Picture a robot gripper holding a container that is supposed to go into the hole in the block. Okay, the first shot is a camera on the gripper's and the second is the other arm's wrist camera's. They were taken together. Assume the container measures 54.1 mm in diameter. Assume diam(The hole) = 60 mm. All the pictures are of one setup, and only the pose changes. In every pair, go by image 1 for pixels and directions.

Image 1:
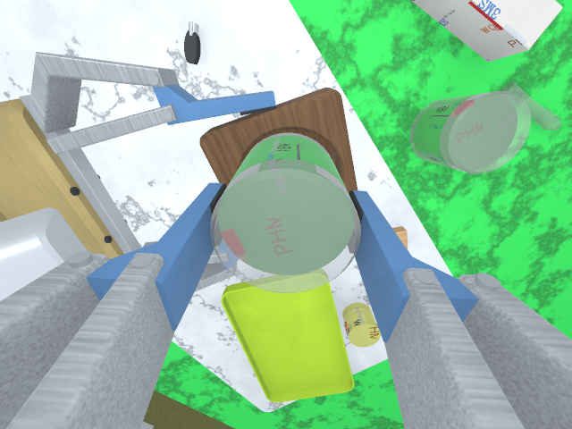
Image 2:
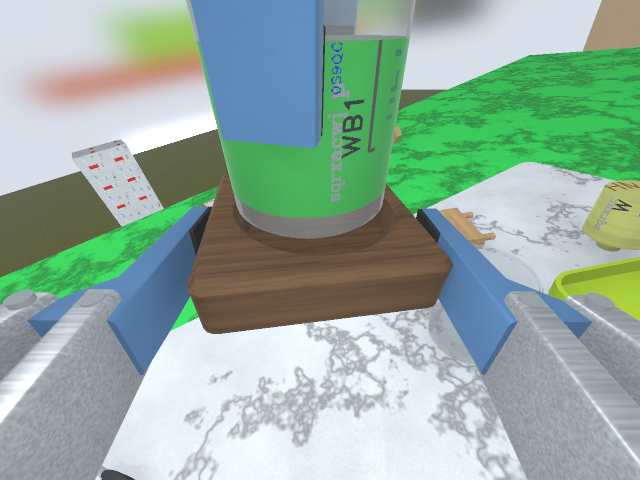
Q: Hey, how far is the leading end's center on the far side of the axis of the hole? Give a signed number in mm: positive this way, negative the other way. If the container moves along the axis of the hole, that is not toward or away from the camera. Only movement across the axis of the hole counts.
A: -2.7

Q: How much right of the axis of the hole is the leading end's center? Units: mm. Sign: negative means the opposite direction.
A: -1.4
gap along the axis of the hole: 2.8 mm

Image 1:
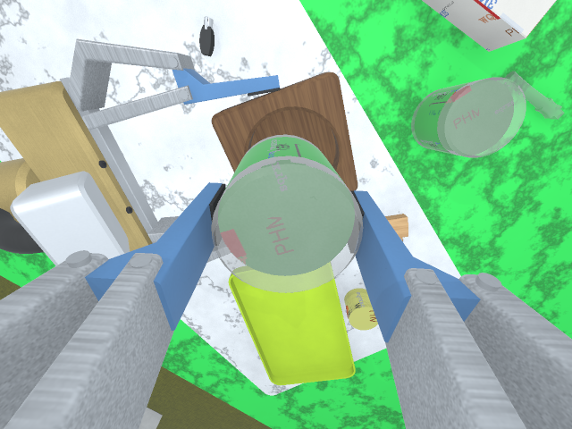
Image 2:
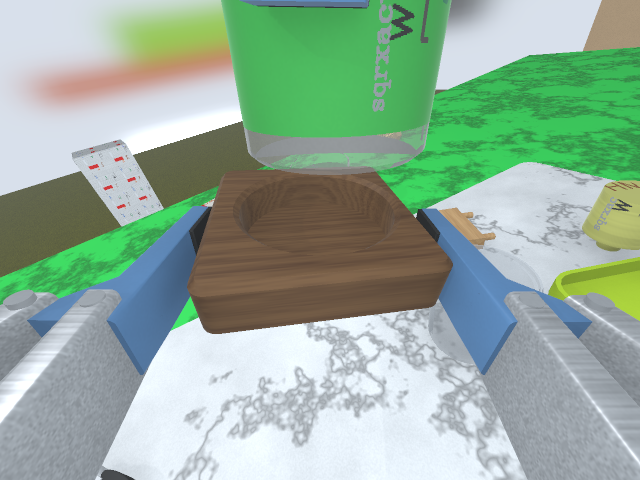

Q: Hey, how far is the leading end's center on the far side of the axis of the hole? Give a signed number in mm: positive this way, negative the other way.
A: 6.0

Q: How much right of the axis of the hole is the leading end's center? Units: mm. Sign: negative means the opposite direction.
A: -4.7
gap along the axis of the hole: 22.8 mm
